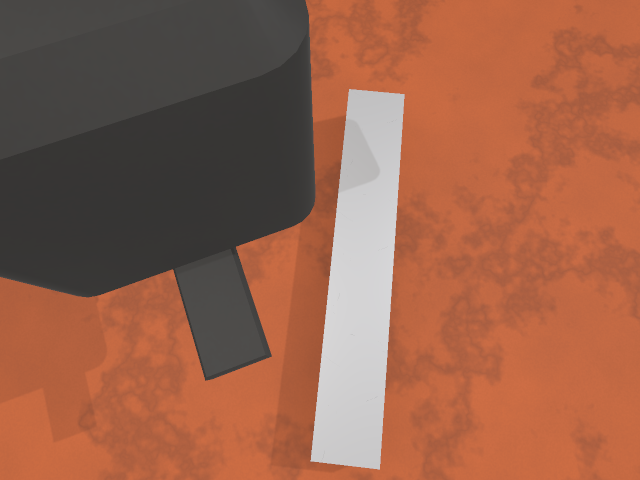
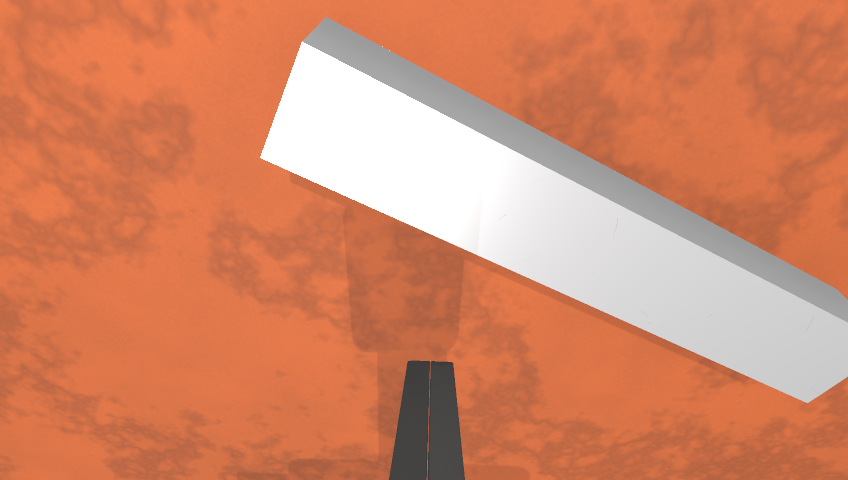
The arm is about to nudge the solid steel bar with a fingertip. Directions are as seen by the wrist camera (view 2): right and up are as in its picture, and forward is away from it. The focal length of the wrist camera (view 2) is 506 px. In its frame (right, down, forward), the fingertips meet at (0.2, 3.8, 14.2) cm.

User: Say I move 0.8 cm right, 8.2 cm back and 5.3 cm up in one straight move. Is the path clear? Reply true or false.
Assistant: true
